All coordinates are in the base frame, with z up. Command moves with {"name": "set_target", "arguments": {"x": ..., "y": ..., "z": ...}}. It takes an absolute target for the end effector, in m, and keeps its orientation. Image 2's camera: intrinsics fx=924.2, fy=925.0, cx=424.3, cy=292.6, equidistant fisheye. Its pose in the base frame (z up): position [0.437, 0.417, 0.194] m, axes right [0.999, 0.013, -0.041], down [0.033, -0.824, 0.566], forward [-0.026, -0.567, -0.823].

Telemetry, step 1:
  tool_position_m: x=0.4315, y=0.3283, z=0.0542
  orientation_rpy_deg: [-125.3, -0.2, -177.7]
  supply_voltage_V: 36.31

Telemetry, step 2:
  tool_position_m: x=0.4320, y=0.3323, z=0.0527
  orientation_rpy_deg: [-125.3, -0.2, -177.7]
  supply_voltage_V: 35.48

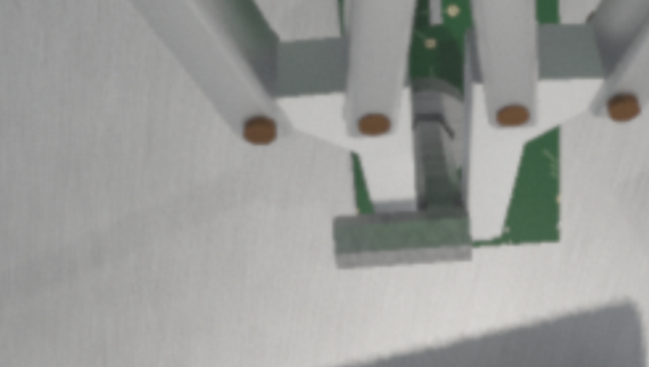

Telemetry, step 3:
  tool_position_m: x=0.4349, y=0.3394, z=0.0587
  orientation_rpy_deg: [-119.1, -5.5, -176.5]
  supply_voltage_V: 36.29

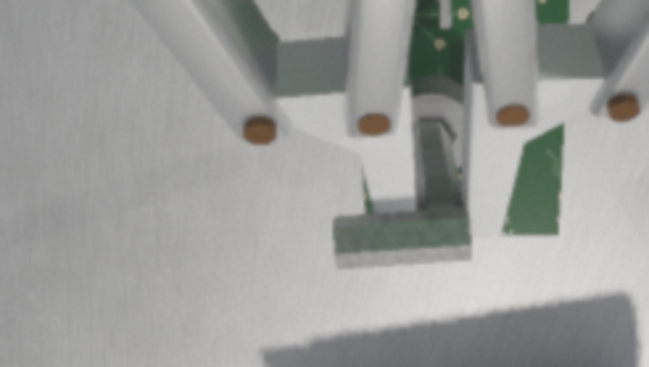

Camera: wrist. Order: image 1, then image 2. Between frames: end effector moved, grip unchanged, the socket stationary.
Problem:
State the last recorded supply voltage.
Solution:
36.29 V
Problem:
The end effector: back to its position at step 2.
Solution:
{"name": "set_target", "arguments": {"x": 0.4320, "y": 0.3323, "z": 0.0527}}
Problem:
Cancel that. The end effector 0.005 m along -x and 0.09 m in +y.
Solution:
{"name": "set_target", "arguments": {"x": 0.4299, "y": 0.4294, "z": 0.0587}}
